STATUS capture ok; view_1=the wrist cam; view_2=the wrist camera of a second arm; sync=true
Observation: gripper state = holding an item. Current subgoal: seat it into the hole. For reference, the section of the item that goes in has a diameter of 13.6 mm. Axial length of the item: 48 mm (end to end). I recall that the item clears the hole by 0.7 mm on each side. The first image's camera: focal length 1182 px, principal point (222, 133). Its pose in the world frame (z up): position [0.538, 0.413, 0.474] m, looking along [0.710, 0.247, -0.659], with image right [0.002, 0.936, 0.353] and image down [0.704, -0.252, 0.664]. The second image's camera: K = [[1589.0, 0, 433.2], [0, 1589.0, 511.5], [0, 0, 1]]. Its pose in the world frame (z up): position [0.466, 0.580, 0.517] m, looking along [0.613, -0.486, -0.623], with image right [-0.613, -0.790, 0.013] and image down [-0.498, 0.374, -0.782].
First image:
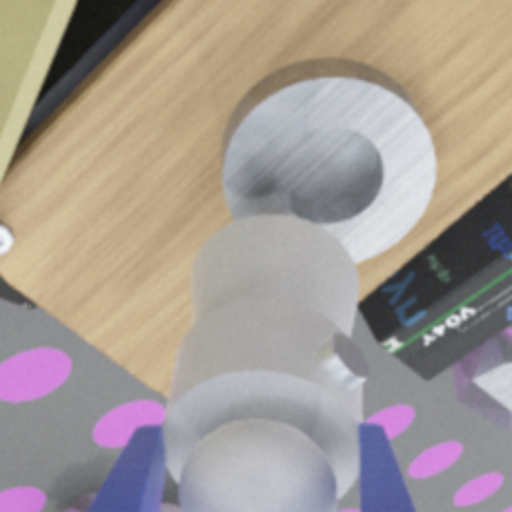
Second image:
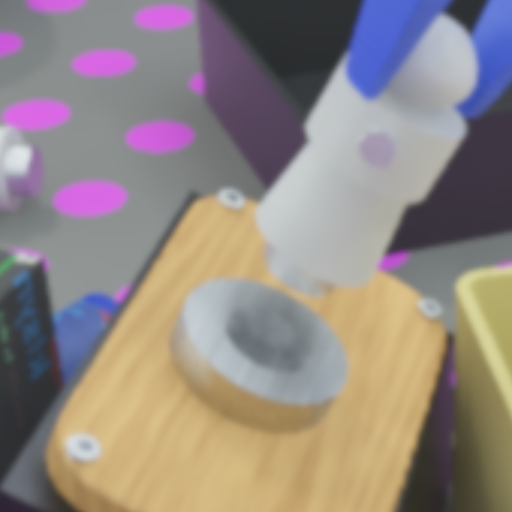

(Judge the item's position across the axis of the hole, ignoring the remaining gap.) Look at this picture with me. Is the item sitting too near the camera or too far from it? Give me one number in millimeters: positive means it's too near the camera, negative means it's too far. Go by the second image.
-11.5 mm

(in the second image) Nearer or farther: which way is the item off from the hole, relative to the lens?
Farther

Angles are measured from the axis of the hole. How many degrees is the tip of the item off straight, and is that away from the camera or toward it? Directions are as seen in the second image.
7°, toward the camera
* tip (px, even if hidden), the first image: (276, 258)
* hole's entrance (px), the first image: (329, 175)
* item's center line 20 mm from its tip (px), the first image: (268, 355)
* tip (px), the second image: (297, 271)
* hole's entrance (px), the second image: (268, 339)
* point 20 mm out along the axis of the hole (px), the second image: (318, 248)
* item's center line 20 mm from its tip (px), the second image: (356, 175)
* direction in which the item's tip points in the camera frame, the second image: [-0.51, 0.69, 0.51]
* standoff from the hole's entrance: 0.67 cm
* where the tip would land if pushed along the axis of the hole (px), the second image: (281, 301)
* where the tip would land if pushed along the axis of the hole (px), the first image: (272, 233)

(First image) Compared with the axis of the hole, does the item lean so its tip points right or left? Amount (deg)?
7° right

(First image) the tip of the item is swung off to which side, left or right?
right
